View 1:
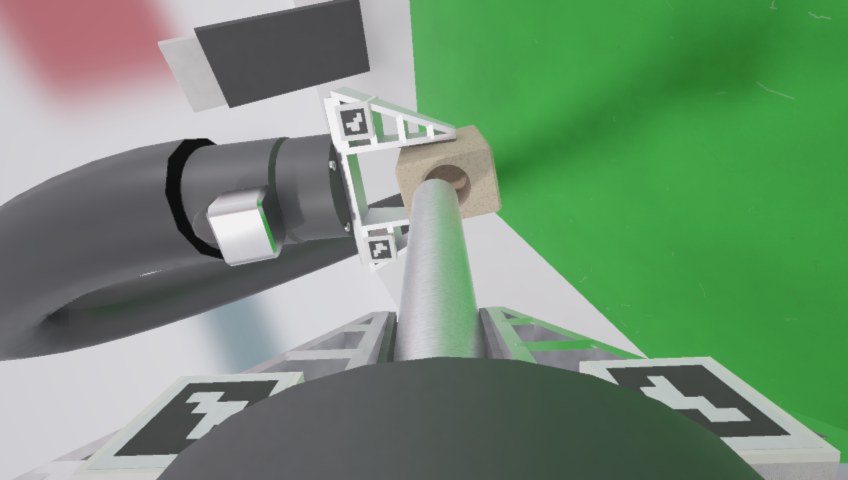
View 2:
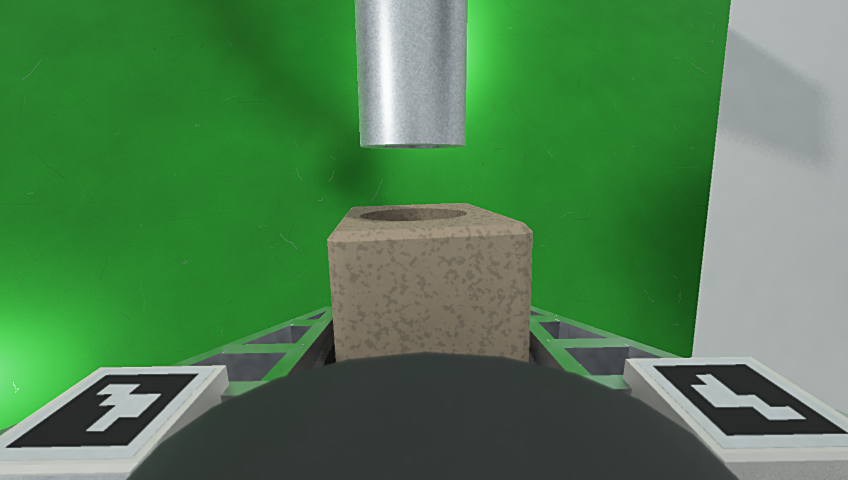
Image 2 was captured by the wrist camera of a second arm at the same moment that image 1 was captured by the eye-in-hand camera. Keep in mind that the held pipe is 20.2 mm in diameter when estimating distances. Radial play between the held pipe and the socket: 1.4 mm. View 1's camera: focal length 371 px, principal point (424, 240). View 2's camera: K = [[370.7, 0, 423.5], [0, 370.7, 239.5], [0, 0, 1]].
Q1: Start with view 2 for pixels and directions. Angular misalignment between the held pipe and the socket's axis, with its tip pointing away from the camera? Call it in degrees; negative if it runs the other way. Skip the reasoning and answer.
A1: 0.9
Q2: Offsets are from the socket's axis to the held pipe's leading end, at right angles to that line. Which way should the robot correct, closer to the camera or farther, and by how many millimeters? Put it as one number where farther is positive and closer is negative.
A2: +6.1 mm
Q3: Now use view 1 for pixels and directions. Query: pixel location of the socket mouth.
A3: (446, 188)
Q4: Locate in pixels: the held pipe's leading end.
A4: (435, 200)
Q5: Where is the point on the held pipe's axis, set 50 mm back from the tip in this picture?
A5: (436, 255)
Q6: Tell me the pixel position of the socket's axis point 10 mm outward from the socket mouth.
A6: (448, 194)
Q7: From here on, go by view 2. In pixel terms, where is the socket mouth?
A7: (413, 213)
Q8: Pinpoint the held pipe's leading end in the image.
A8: (413, 146)
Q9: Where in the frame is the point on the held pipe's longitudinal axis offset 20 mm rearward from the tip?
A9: (411, 33)
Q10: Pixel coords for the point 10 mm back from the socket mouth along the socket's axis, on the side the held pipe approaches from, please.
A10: (411, 166)
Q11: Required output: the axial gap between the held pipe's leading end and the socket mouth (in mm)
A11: 13.7 mm
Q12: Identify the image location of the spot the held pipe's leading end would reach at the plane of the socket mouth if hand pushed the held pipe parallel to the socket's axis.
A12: (415, 217)
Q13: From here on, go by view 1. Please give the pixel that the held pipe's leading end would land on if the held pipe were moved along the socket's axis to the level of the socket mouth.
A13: (434, 190)
